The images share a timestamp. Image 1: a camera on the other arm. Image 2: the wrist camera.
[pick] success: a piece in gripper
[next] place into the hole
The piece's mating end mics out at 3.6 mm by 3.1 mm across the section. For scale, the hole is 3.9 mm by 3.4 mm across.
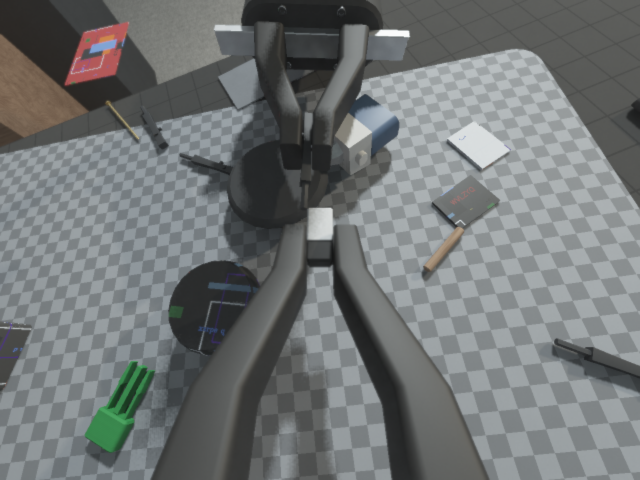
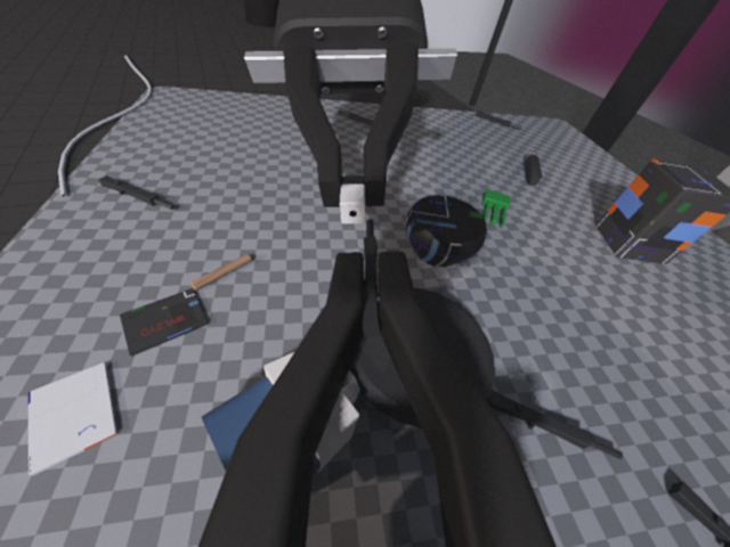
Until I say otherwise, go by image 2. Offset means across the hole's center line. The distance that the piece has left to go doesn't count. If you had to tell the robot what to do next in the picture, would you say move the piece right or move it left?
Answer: I'd say move it left.
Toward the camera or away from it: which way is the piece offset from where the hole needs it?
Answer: Away
